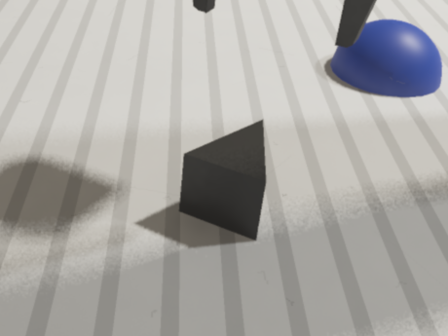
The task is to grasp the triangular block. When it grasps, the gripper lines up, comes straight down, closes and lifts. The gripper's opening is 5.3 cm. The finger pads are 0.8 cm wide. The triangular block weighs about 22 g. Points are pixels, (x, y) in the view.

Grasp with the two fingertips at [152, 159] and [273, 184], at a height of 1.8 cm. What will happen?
It's held firmly, and lifts cleanly.
